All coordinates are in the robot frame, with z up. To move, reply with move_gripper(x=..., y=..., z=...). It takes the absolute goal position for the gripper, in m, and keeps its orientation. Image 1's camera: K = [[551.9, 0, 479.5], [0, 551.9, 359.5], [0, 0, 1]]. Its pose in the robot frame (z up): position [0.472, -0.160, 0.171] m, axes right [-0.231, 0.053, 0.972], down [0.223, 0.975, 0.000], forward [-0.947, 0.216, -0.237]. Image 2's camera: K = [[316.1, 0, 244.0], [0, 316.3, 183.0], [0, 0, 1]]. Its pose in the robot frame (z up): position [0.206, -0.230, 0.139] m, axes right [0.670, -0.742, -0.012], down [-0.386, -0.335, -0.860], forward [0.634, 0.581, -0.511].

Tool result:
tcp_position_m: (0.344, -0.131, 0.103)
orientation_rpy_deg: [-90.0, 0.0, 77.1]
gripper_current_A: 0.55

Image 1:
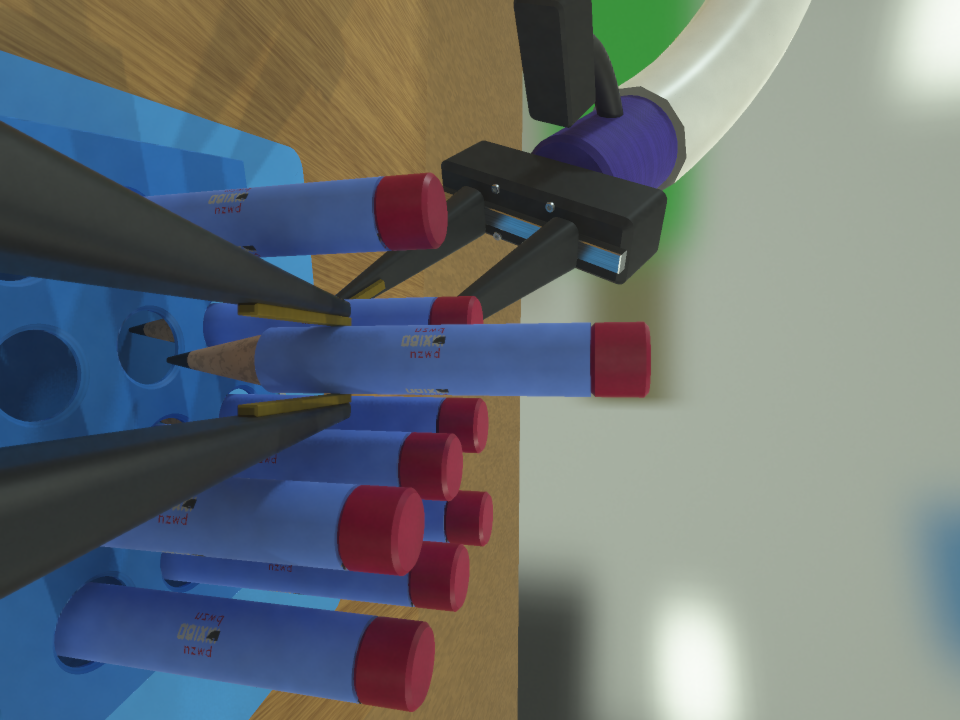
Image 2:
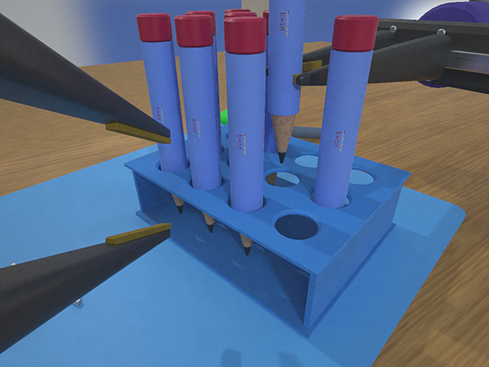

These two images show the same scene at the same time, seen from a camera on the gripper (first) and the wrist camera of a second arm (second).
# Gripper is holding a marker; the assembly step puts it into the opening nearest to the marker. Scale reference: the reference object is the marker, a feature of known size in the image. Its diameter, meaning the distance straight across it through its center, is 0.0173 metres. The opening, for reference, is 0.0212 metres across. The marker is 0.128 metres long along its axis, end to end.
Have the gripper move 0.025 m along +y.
move_gripper(x=0.344, y=-0.106, z=0.103)
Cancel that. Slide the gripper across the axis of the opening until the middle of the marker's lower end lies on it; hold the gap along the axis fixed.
move_gripper(x=0.341, y=-0.134, z=0.103)
